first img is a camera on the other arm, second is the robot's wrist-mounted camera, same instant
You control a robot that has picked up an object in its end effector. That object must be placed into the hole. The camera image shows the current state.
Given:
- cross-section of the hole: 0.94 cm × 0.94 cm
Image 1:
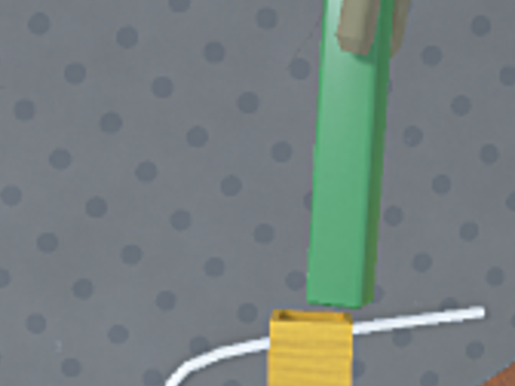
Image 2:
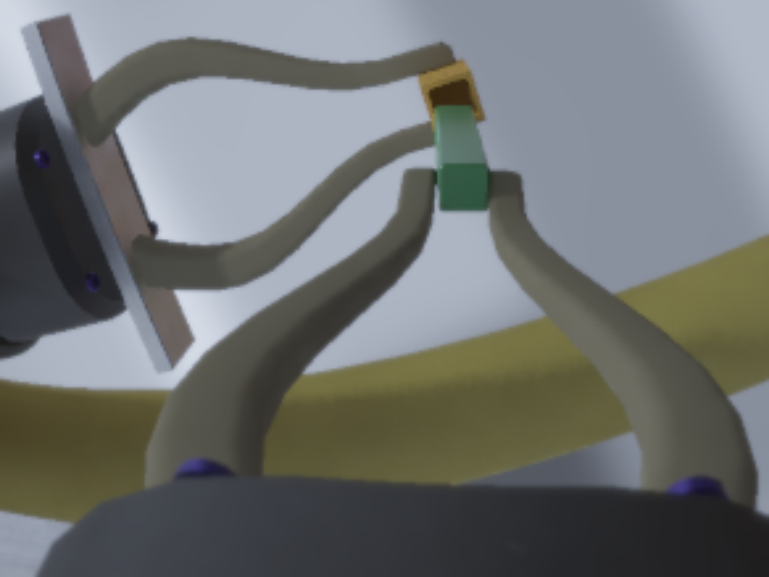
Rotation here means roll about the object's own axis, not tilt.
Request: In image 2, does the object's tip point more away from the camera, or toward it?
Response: Away
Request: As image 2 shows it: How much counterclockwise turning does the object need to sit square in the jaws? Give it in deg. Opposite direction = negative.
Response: -2
